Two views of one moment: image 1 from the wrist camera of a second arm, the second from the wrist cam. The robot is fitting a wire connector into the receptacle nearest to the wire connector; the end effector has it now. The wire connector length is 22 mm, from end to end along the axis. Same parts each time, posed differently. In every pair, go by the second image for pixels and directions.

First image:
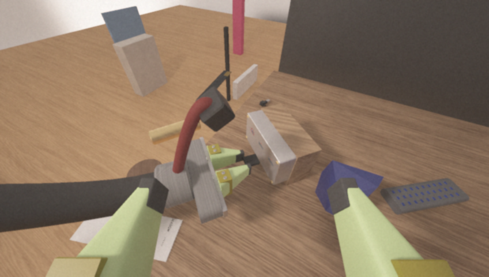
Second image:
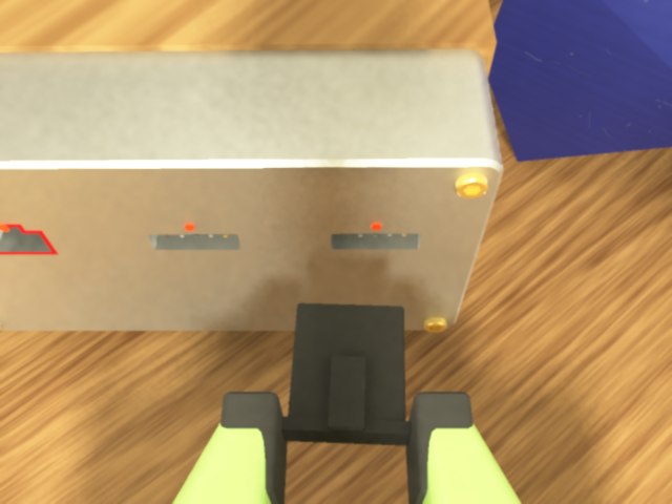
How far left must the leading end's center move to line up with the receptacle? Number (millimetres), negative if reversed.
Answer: -4.9
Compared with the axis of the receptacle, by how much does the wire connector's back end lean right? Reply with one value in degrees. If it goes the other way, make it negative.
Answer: -2
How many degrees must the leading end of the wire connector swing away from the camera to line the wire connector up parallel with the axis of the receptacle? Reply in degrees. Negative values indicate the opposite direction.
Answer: 0
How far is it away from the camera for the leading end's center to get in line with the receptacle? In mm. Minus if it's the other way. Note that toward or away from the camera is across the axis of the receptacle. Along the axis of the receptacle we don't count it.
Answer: +11.5
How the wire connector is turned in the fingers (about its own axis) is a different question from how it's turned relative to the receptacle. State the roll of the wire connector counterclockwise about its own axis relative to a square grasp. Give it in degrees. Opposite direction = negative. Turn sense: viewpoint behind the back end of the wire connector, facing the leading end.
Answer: 0
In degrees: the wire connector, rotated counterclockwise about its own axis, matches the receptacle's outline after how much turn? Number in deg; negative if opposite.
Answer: 0
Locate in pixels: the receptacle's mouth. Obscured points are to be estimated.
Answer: (375, 241)
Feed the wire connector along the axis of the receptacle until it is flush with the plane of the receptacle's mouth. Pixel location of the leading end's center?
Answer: (349, 208)

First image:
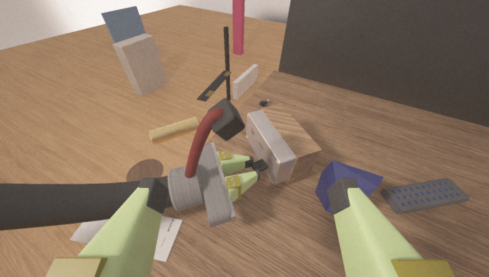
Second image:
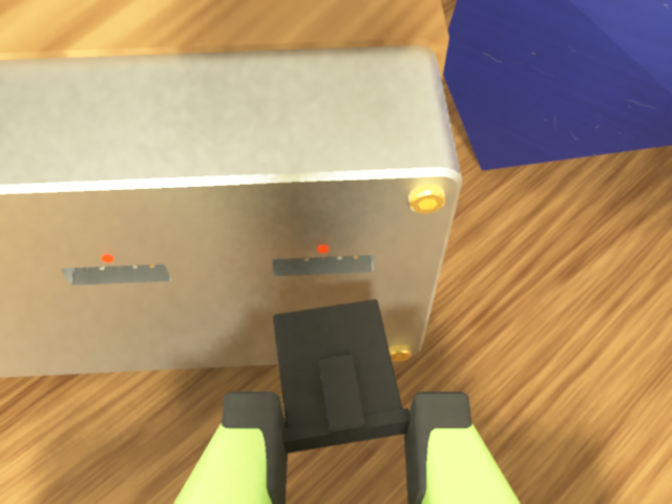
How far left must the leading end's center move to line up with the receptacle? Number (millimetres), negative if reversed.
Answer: 0.0
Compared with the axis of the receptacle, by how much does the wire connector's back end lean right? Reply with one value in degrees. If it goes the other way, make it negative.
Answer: +6
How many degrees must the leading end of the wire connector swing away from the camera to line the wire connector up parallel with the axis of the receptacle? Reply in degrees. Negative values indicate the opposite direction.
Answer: 0
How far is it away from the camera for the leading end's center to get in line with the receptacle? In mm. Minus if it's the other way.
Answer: -0.1
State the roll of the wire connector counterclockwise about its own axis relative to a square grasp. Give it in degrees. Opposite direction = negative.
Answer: 0
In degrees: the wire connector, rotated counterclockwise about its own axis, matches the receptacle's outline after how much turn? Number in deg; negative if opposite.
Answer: -1
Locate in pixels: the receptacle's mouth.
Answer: (323, 265)
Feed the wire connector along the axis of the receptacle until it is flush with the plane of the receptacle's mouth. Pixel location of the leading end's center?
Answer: (323, 266)
